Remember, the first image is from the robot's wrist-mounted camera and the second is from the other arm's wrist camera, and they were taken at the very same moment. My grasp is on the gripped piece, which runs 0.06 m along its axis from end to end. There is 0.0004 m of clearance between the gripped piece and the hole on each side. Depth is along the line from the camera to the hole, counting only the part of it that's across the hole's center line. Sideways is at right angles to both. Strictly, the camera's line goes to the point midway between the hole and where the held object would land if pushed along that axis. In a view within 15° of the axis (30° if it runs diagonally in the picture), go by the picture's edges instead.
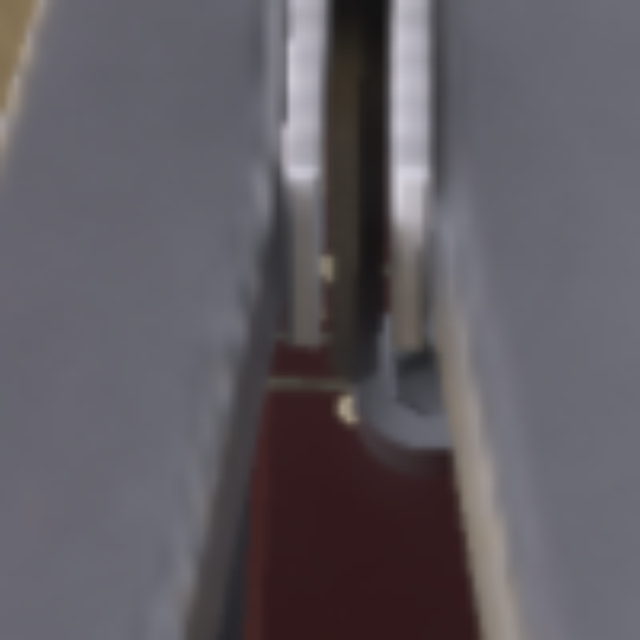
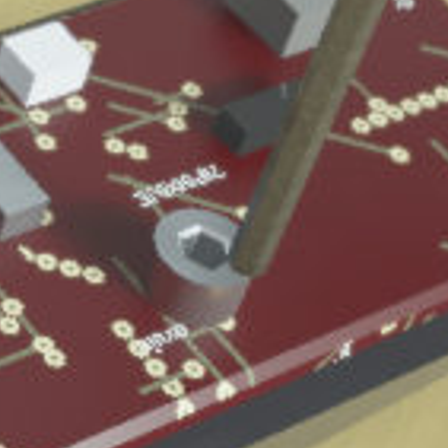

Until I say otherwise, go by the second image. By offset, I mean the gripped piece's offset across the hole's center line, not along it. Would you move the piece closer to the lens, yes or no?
No
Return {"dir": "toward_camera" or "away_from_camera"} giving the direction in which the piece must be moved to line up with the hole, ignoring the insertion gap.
{"dir": "away_from_camera"}
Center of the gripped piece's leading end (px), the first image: [355, 358]
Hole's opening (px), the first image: [429, 376]
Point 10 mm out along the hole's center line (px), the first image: [434, 309]
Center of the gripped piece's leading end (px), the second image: [245, 265]
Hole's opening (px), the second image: [205, 247]
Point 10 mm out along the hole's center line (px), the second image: [243, 156]
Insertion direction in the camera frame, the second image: [-0.14, 0.75, 0.64]
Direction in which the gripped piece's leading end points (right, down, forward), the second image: [-0.14, 0.75, 0.64]
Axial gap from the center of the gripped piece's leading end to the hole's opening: 2 mm
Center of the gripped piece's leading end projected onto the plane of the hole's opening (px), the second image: [237, 283]
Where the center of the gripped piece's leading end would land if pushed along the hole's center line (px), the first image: [355, 371]
